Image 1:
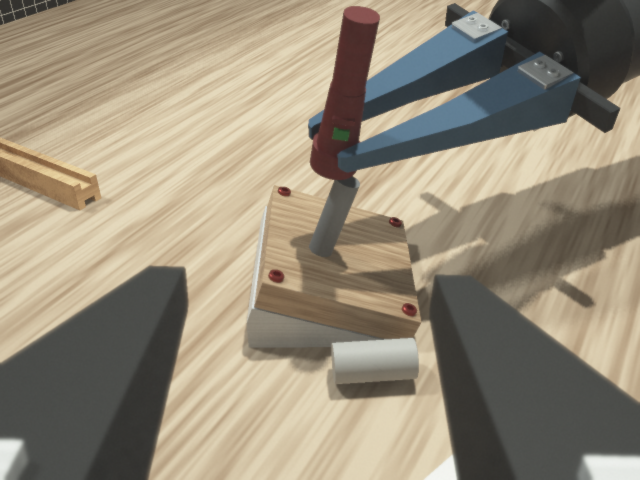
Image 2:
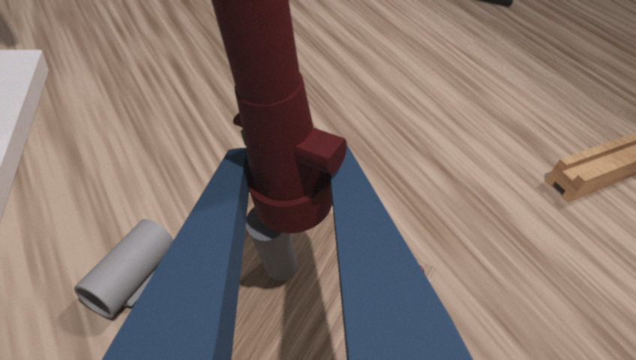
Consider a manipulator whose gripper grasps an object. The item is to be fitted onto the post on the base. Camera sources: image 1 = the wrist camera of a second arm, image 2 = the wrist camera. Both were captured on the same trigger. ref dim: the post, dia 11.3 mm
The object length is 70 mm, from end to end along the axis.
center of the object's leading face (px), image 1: (333, 164)
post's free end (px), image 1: (348, 180)
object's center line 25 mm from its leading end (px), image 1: (342, 117)
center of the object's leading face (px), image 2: (294, 202)
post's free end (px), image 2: (266, 221)
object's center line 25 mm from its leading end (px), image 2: (279, 134)
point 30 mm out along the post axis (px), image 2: (246, 167)
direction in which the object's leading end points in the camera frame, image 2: [0.10, 0.66, 0.74]
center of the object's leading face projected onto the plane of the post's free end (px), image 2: (295, 206)
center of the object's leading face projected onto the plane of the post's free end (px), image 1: (331, 170)

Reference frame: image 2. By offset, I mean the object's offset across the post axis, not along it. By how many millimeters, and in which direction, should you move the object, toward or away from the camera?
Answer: 1.9 mm toward the camera

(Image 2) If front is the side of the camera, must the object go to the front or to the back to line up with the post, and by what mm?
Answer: To the front, 1.9 mm.

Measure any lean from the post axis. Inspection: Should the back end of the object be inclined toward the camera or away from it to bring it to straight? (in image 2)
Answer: The back end should be inclined 14° toward the camera.

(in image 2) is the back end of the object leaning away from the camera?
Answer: yes

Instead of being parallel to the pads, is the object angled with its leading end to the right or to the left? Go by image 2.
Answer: right
